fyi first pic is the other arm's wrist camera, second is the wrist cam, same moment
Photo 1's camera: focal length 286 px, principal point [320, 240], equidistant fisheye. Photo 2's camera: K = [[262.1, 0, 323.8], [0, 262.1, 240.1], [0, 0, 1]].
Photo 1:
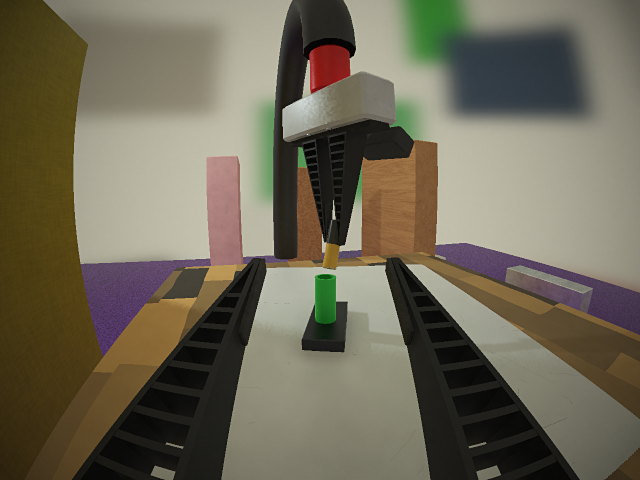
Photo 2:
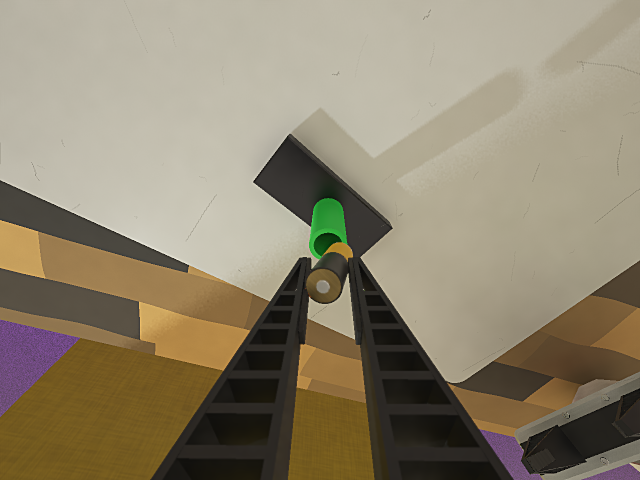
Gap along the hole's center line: 10 mm
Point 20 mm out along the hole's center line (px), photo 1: [325, 258]
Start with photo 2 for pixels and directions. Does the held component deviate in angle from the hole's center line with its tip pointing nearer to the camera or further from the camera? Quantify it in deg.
Further, 19.4°
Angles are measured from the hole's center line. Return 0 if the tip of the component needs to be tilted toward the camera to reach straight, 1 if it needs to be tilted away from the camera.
0
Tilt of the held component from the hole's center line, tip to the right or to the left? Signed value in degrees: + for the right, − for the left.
8.6
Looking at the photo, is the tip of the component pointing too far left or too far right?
It's pointing too far right.
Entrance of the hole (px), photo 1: [325, 276]
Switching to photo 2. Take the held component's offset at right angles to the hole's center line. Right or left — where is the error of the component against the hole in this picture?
Right
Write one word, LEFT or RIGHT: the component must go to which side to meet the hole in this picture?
LEFT
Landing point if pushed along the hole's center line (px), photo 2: [339, 245]
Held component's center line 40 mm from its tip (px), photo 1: [335, 230]
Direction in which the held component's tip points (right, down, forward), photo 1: [-0.17, 0.97, -0.16]
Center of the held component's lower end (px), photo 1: [329, 268]
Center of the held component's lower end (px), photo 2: [339, 254]
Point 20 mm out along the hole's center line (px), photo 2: [328, 265]
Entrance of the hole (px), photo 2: [328, 245]
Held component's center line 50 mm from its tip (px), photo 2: [323, 286]
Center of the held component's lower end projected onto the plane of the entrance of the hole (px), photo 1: [329, 278]
